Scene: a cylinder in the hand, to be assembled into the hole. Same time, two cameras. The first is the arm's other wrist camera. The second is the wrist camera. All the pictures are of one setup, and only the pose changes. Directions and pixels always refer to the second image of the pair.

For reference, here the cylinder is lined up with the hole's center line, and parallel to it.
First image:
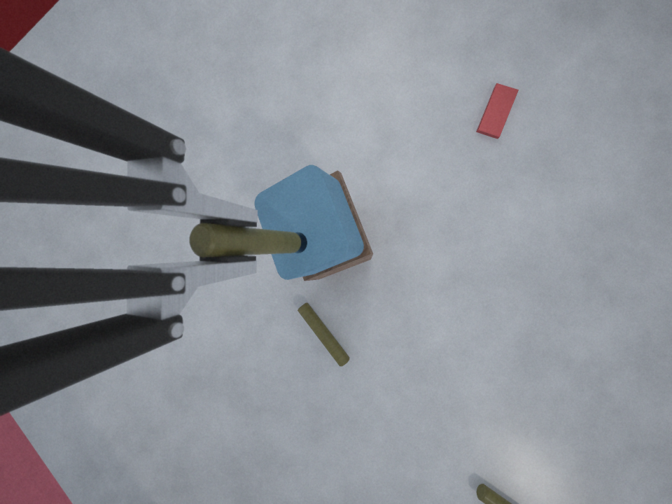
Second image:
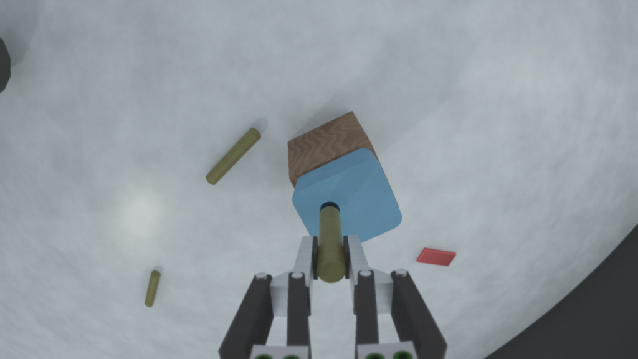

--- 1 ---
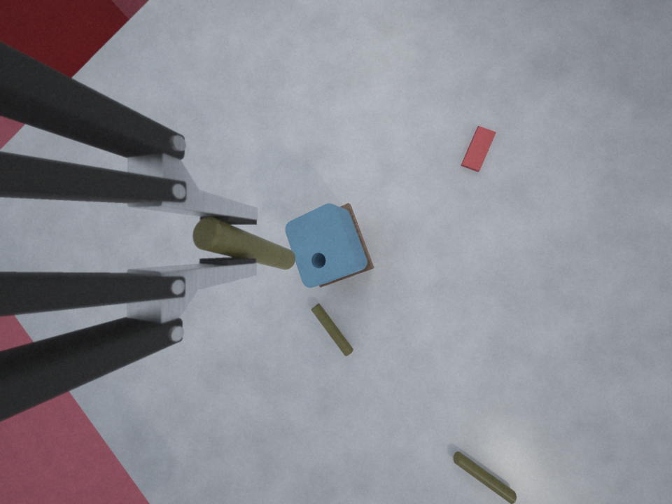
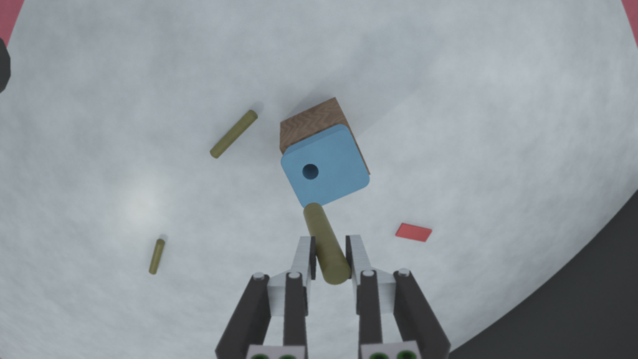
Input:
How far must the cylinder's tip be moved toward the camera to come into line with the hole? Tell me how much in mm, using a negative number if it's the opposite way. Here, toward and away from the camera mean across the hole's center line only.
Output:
+8.1

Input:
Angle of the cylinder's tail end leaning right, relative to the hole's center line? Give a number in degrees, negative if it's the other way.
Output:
+12

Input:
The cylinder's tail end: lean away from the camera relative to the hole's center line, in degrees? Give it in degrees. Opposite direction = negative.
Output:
+2
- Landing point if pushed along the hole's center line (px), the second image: [316, 181]
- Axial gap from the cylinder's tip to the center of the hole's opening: 70.4 mm

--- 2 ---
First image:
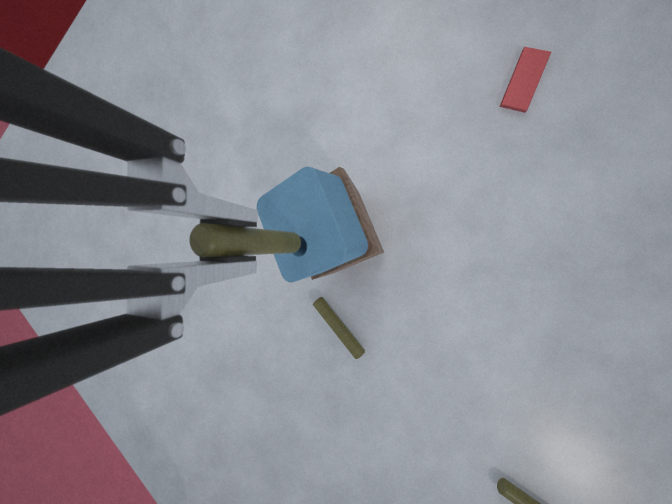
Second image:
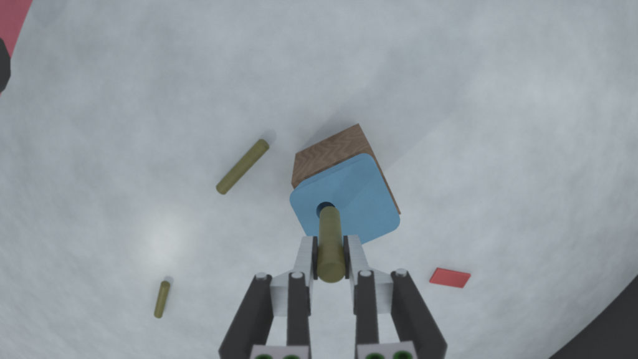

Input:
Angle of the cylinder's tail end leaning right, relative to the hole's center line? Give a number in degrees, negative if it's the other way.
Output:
+7

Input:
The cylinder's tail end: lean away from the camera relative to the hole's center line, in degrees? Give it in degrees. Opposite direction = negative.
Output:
+5
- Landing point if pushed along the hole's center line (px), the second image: [330, 212]
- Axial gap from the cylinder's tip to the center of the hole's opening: 7.0 mm

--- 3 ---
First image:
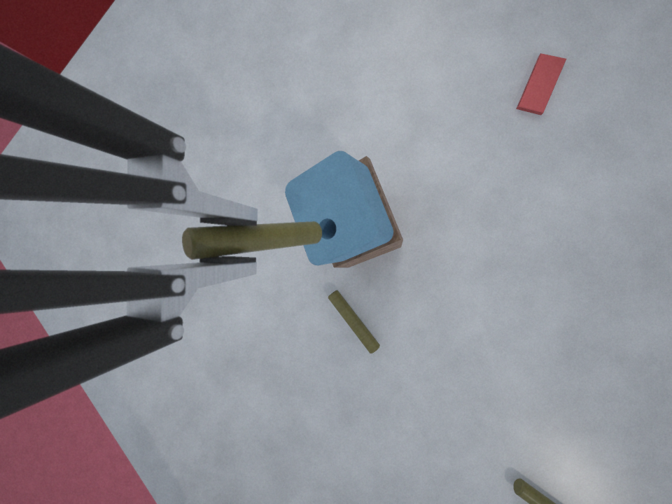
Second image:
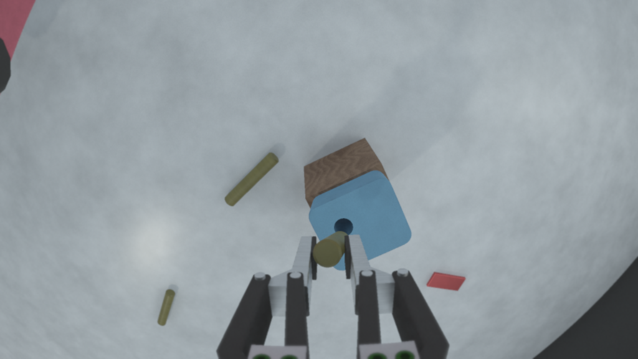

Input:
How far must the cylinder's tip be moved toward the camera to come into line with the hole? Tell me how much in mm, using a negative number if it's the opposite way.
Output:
+3.2

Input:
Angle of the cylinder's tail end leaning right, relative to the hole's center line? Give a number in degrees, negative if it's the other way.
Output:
-5

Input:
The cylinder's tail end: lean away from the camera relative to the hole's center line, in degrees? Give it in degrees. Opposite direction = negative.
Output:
-16
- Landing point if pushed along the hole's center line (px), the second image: [340, 231]
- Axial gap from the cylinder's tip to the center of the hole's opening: 20.3 mm
